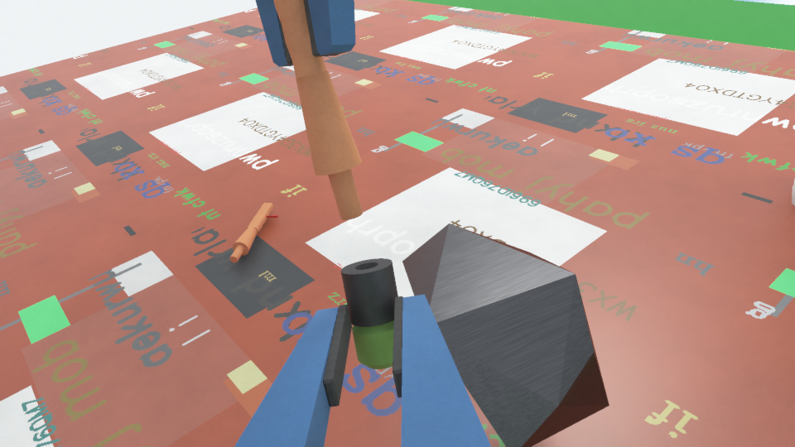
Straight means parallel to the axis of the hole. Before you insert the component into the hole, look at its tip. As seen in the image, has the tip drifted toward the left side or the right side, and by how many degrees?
The right side, 5 degrees

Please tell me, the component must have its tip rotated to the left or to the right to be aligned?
To the left.

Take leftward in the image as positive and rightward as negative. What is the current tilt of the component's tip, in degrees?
-5°

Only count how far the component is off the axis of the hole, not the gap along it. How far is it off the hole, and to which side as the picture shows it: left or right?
1 mm to the left

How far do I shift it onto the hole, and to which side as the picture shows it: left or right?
1 mm to the right

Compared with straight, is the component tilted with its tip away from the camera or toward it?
It's tilted with its tip away from the camera.
